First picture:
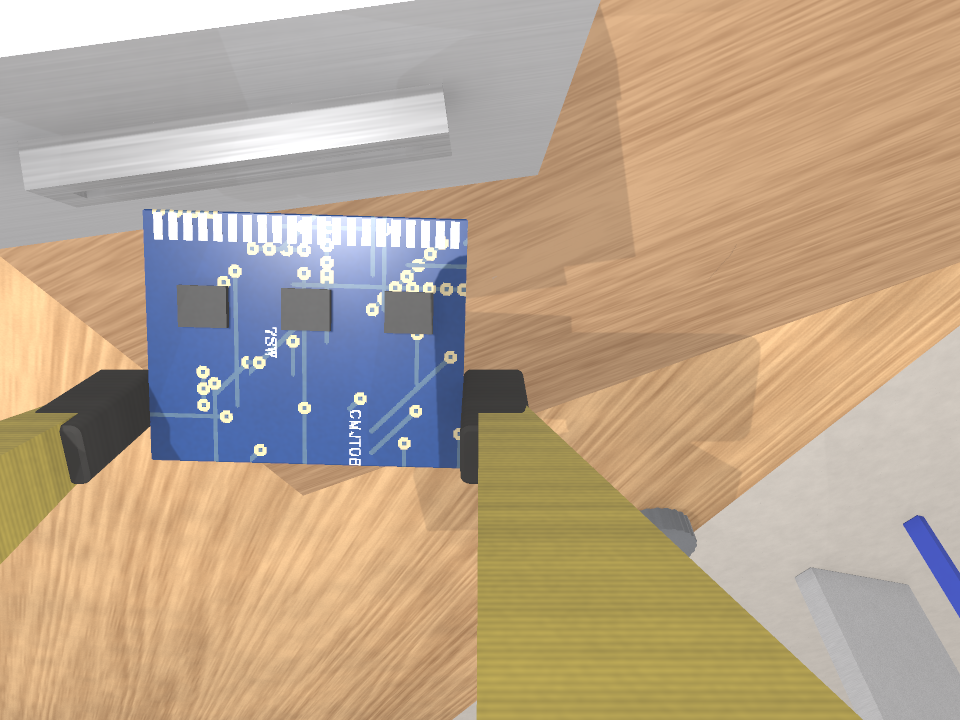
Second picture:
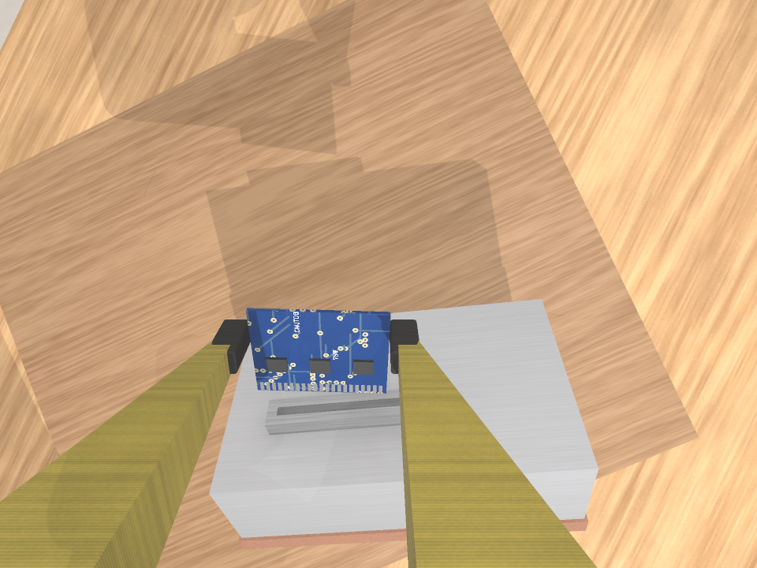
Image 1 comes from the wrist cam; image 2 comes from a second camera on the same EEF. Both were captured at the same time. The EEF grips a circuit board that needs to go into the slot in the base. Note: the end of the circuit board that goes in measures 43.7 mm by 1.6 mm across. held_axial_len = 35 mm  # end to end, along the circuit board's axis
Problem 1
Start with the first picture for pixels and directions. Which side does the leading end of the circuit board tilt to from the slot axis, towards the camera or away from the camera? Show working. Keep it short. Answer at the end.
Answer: If it were straight, the circuit board would be seen about 78° from end-on
It's seen about 86° from end-on
Its tail end leans 86 - 78 = 8° away from the camera, so its leading end points towards the camera
So: towards
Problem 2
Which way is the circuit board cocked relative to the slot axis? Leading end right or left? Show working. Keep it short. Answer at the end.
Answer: Leading end at (307,214)
30 mm back along its center line: (307,430)
If it were straight, that would be at (338,432)
The difference has a component of 29.6 px left
At about 7.39 px/mm, that's 29.6 / 7.39 = 4.0 mm
Its tail end leans asin(4.0 / 30) = 8° that way, so its leading end points right
So: right
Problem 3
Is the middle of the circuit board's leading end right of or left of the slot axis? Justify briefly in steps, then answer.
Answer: Leading end at (307,214), slot at (251,172)
Gap along the axis ≈ 5.8 mm
Pushed straight in, it lands at (301,172)
Its miss has a component of 49.2 px right
Scale that way ≈ 7.78 px/mm
Offset = 49.2 / 7.78 = 6.3 mm
So: right
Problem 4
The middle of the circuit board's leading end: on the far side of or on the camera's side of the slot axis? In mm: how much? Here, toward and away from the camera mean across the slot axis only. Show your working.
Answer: The first picture: leading end at (307,214), slot at (251,172)
The second picture: leading end at (322,390), slot at (341,406)
Let g be the gap along the axis, d the offset away from the first picture's camera, and s the offset to the right in the first picture
s ≈ 6.3 mm
In the first picture it looks 5.9 mm out along the axis: 0.96 g + 0.27 d - 0.01 s = 5.9
In the second picture it looks -4.6 mm across the axis (right is positive): 0.54 d - 0.84 s = -4.6
Solving: g = 5.9 mm, d = 1.3 mm
So: 1.3 mm to the far side
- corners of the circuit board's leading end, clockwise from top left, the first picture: (144,208), (465,219), (465,220), (150,209)
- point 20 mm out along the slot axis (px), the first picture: (273,323)
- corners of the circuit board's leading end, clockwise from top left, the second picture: (259,386), (385,390), (385,393), (258,390)
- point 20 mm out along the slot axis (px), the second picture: (329,369)
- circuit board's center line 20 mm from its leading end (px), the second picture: (320,347)
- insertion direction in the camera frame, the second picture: [0.14, 0.74, 0.66]
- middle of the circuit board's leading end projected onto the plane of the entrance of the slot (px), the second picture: (325,400)
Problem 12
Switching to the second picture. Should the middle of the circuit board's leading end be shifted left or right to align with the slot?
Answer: right
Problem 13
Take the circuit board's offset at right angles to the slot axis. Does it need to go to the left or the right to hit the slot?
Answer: right
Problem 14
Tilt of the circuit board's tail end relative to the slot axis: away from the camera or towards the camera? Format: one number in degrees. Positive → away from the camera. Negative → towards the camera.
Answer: 3
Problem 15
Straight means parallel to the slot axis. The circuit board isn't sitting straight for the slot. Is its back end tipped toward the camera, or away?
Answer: Away
